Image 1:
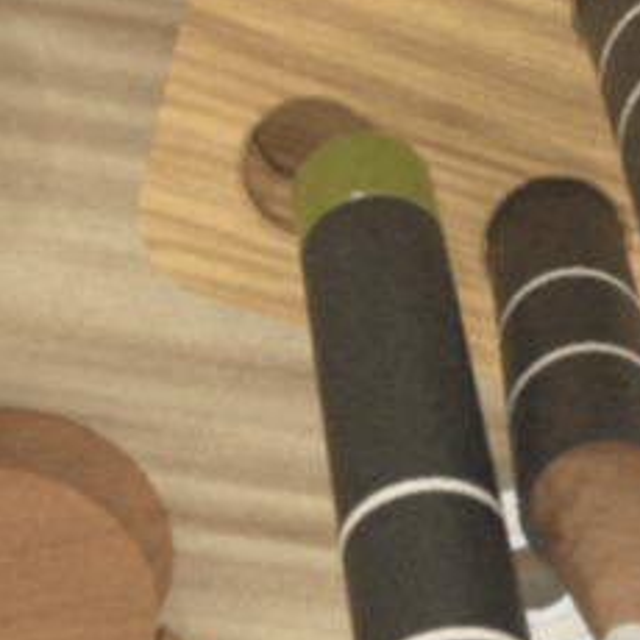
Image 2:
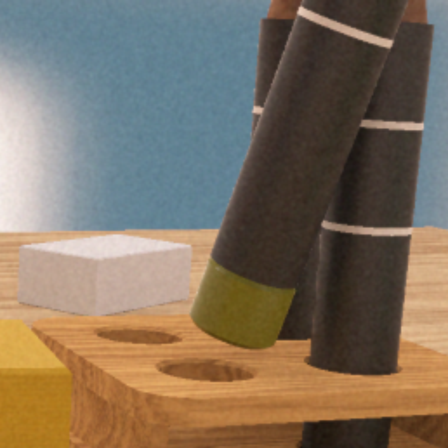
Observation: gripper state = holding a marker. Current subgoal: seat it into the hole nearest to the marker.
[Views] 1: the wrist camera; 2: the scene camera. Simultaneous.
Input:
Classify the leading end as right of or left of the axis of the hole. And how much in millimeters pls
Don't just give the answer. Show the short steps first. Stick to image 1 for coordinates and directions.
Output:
Leading end at (361, 189), hole at (313, 173)
Gap along the axis ≈ 6.4 mm
Pushed straight in, it lands at (362, 169)
Its miss has a component of 47.9 px right
Scale that way ≈ 8.27 px/mm
Offset = 47.9 / 8.27 = 5.8 mm
Final answer: Right, 5.8 mm
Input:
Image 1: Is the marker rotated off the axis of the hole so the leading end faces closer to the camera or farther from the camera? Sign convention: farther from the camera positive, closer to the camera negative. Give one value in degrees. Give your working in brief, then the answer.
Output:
Leading end at (361, 189)
50 mm back along its center line: (414, 489)
If it were straight, that would be at (356, 381)
The difference has a component of 114.4 px farther from the camera
At about 8.98 px/mm, that's 114.4 / 8.98 = 12.7 mm
Its tail end leans asin(12.7 / 50) = 15° that way, so its leading end points closer to the camera
Final answer: -15
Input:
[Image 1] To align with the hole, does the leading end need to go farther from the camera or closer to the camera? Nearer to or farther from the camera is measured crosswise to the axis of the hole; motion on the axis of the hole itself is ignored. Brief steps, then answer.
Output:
Image 1: leading end at (361, 189), hole at (313, 173)
Image 2: leading end at (230, 332), hole at (206, 369)
Let g be the gap along the axis, d the offset away from image 1's camera, and s the offset to the right in image 1
s ≈ 5.8 mm
In image 1 it looks 1.3 mm out along the axis: 0.35 g + 0.94 d - 0.03 s = 1.3
In image 2 it looks 7.2 mm out along the axis: 0.98 g - 0.17 d + 0.14 s = 7.2
Solving: g = 6.4 mm, d = -0.8 mm
Final answer: Farther
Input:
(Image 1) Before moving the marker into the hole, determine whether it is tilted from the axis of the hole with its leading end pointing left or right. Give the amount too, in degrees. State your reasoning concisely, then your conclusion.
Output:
Leading end at (361, 189)
50 mm back along its center line: (414, 489)
If it were straight, that would be at (356, 381)
The difference has a component of 67.5 px right
At about 10.07 px/mm, that's 67.5 / 10.07 = 6.7 mm
Its tail end leans asin(6.7 / 50) = 8° that way, so its leading end points left
Final answer: Left, 8°
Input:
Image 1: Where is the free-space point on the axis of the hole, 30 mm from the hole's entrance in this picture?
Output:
(305, 274)
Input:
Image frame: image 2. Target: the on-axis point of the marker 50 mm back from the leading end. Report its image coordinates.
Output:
(329, 70)
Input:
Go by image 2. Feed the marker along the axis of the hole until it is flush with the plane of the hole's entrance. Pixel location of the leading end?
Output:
(227, 365)
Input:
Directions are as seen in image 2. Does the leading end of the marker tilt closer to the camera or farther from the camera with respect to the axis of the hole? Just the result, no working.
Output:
Farther
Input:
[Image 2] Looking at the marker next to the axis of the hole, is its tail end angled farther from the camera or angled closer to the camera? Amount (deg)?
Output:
Closer, 6°
